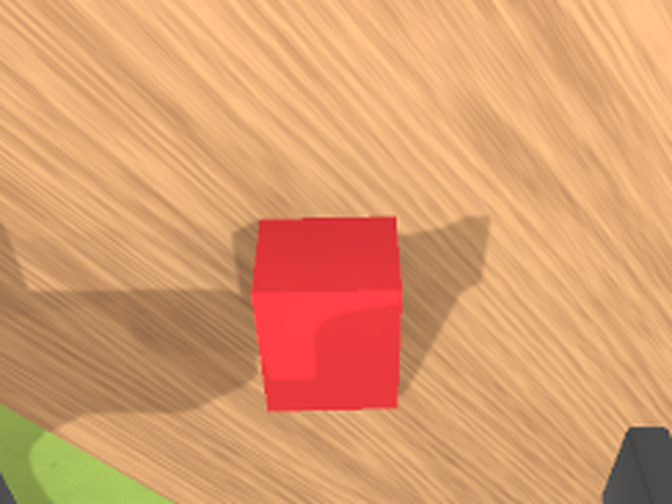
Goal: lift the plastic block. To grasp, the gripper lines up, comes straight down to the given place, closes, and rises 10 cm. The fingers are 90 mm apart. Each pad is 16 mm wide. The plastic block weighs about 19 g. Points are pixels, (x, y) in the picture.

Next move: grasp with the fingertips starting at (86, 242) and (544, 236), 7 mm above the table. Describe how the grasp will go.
It's held firmly, and lifts cleanly.
